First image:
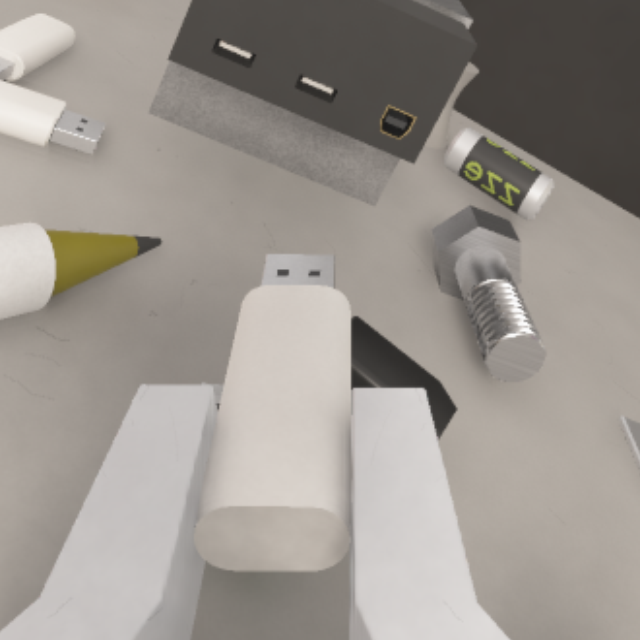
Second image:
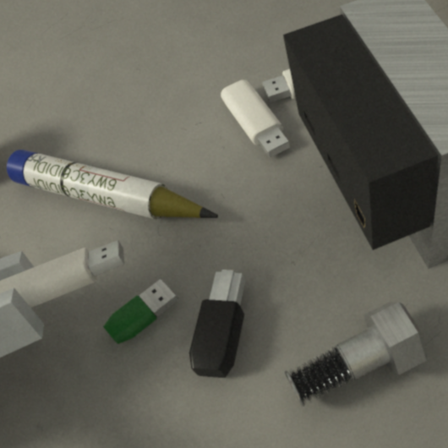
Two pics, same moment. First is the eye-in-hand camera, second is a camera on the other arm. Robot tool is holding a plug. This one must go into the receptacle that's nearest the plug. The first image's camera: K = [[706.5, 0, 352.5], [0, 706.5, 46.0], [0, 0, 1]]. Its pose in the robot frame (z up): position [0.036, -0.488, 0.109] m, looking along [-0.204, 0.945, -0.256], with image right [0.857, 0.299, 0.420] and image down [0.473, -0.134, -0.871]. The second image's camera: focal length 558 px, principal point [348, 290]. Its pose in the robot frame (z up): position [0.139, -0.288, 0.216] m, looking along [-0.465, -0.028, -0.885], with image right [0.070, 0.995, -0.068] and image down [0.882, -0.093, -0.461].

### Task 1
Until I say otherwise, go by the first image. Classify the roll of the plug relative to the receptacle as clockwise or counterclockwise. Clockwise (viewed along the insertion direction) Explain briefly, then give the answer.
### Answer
Across its tip, its midline runs from [266, 264] to [334, 265]
Matched to the receptacle, that would run from [269, 252] to [331, 277]
So it's rolled about 23° counterclockwise
Answer: Counterclockwise

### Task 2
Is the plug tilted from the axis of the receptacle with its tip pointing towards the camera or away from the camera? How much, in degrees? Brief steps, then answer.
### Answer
If it were straight, the plug would be seen about 34° from end-on
It's seen about 34° from end-on
Its back end leans 34 - 34 = 0°
Answer: 0°
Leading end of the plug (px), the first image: [300, 264]
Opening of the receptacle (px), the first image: [316, 88]
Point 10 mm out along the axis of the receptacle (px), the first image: [314, 101]
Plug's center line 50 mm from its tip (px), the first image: [272, 536]
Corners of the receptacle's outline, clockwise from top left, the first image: [300, 73], [338, 90], [331, 103], [293, 87]
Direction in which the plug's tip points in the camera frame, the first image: [-0.01, -0.29, 0.96]
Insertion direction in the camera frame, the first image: [0.00, -0.28, 0.96]
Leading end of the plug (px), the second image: [121, 251]
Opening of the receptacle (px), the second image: [333, 166]
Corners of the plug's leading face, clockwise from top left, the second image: [118, 239], [123, 248], [124, 264], [119, 255]
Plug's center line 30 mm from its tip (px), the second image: [44, 282]
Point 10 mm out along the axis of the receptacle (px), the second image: [310, 175]
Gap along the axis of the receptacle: 88.7 mm
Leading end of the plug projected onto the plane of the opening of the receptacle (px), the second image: [334, 169]
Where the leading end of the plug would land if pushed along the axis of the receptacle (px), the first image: [320, 90]
